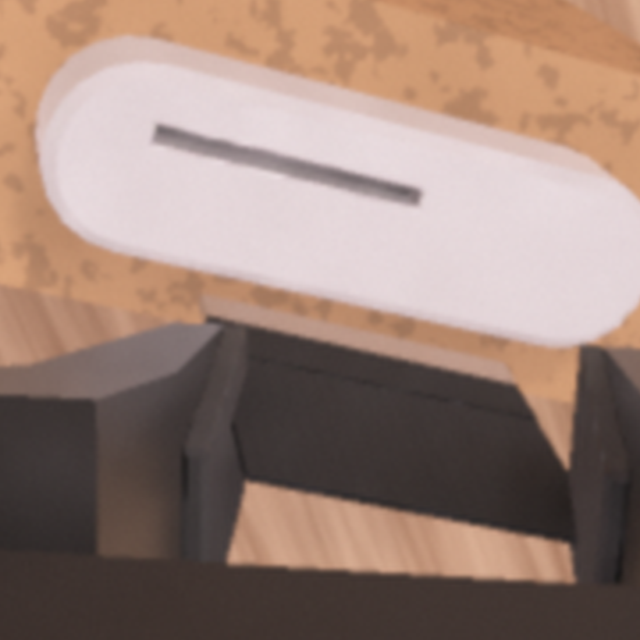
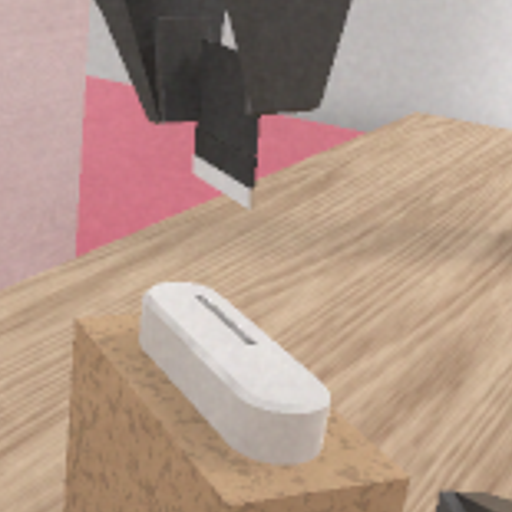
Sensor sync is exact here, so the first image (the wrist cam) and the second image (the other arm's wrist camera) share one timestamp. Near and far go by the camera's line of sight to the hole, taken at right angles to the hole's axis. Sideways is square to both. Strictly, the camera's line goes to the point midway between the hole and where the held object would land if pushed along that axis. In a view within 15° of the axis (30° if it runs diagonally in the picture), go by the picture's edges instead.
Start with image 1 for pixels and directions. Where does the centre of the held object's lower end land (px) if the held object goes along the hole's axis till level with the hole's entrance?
(289, 218)
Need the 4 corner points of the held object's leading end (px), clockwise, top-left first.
(203, 293), (502, 362), (498, 372), (200, 305)
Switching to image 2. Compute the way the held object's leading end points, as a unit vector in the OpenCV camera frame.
[-0.03, 0.89, 0.46]
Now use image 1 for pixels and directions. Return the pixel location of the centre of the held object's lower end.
(355, 334)
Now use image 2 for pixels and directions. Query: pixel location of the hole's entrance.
(223, 317)
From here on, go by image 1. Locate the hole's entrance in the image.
(291, 168)
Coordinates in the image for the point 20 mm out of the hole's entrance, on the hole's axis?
(334, 236)
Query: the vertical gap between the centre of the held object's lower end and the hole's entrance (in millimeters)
29.4 mm
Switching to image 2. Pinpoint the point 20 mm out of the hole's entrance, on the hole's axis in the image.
(235, 231)
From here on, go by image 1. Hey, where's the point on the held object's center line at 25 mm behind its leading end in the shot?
(426, 491)
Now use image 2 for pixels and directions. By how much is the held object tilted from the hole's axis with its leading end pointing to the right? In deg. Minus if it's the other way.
3
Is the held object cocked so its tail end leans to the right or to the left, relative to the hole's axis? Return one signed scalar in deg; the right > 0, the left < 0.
-3
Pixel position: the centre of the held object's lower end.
(221, 190)
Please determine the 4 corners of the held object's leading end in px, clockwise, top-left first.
(193, 173), (197, 173), (252, 208), (248, 209)
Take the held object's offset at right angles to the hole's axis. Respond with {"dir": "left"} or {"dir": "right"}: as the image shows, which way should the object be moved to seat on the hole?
{"dir": "right"}
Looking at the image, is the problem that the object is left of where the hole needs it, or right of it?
It's left of it.
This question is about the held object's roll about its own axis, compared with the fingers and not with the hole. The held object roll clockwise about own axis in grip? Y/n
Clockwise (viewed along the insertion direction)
yes
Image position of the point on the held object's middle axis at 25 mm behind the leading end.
(230, 64)
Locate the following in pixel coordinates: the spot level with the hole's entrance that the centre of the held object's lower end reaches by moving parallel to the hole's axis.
(205, 321)
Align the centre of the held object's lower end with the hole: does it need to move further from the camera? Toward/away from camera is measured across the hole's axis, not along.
yes
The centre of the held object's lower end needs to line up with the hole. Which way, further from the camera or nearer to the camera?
further
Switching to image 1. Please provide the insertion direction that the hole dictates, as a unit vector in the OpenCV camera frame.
[-0.24, -0.32, 0.92]
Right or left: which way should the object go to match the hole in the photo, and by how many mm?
Right, 2.7 mm
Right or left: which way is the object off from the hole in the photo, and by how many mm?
Left, 2.7 mm
